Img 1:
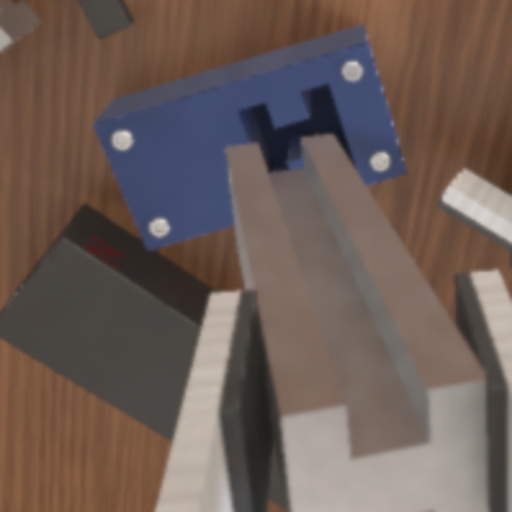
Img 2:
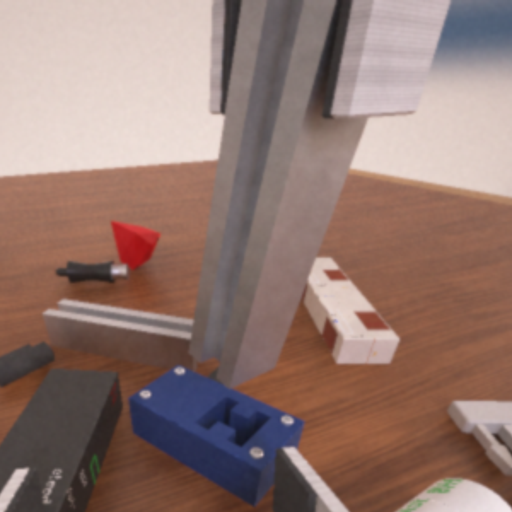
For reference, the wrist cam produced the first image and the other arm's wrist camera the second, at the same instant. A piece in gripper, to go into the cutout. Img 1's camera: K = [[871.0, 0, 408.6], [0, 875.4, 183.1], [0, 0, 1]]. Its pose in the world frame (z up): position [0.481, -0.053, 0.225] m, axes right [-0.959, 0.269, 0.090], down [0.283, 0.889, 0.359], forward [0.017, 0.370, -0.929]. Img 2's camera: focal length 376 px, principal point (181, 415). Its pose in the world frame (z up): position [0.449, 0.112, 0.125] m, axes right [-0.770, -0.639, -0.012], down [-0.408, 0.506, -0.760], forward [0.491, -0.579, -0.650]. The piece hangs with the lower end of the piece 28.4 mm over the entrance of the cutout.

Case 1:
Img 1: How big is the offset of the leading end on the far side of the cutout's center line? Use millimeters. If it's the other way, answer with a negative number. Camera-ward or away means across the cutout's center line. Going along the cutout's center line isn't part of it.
2
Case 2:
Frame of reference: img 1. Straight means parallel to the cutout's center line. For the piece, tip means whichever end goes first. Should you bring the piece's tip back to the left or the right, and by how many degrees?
The right, 9°
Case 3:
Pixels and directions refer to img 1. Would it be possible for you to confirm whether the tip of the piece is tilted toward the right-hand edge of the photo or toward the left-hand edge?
It is tilted toward the left-hand edge.
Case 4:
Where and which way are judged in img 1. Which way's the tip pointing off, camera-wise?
Away from the camera.
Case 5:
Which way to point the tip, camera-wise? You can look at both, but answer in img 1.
Toward the camera.
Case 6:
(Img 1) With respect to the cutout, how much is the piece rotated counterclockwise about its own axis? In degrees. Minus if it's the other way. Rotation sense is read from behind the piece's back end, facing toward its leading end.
-13
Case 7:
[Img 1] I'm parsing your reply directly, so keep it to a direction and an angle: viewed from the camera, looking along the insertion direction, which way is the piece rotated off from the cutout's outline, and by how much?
clockwise 13°
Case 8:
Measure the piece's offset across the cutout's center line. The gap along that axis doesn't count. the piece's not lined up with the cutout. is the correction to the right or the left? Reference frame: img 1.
to the right
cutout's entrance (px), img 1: (298, 140)
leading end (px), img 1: (284, 191)
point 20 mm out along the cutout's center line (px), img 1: (295, 169)
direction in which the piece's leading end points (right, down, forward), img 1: [-0.25, -0.32, 0.91]
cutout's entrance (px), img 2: (233, 419)
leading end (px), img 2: (231, 360)
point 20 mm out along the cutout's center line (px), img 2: (237, 380)
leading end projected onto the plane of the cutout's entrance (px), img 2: (226, 418)
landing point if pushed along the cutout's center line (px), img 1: (289, 148)
